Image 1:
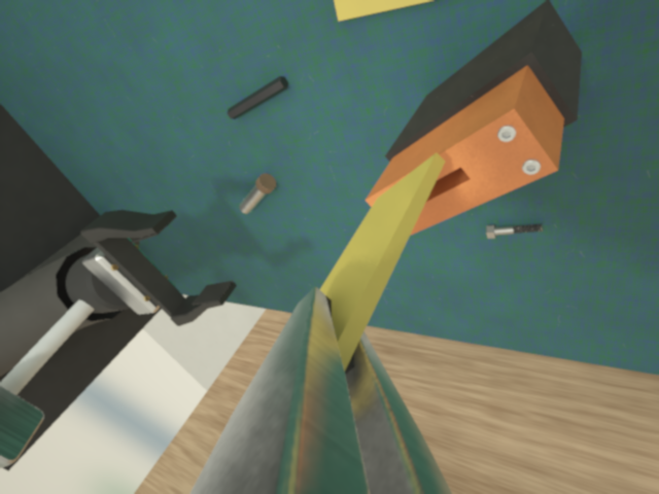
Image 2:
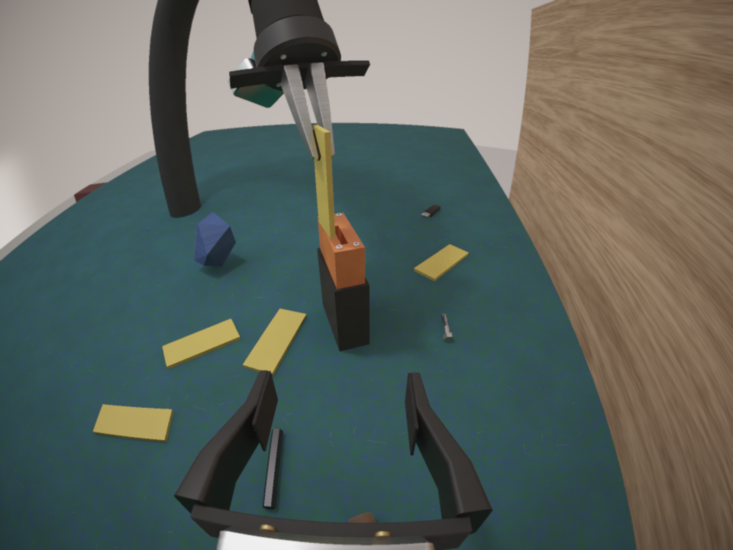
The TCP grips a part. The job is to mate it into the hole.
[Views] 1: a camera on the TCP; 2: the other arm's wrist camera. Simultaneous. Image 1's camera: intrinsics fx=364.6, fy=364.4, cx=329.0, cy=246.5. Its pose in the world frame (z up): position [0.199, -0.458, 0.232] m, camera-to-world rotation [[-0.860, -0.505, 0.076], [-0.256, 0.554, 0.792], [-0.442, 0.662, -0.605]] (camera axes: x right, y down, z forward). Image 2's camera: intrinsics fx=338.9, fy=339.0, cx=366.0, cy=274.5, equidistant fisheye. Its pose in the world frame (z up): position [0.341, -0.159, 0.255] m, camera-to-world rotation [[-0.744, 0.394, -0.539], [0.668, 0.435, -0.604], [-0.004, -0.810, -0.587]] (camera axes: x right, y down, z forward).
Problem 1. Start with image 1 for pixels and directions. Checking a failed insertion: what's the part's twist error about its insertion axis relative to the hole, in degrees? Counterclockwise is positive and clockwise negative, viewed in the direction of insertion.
5°

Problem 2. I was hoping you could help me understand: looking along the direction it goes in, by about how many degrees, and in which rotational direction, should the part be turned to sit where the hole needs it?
5° clockwise

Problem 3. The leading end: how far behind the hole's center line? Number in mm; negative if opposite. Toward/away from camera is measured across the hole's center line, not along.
-6

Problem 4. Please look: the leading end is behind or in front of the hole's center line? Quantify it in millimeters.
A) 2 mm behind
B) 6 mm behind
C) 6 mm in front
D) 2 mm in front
C

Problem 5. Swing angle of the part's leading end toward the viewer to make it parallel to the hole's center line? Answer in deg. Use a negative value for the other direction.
0

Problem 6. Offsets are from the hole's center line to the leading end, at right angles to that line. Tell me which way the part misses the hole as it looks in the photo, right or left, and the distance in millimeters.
Left, 9 millimeters

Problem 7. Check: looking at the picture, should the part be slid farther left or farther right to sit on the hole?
Farther right

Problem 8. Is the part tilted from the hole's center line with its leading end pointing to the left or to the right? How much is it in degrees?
0 degrees
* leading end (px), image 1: (408, 181)
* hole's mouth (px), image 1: (428, 192)
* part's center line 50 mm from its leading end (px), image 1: (355, 275)
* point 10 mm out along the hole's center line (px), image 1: (421, 208)
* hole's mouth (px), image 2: (339, 234)
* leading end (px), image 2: (326, 229)
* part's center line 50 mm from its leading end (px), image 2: (323, 173)
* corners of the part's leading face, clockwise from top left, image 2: (318, 222), (323, 221), (335, 237), (330, 238)
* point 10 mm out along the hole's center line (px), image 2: (339, 224)
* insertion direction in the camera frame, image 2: [0.00, 0.81, 0.59]
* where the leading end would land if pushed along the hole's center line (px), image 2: (327, 236)
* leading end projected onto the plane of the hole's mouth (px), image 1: (413, 171)
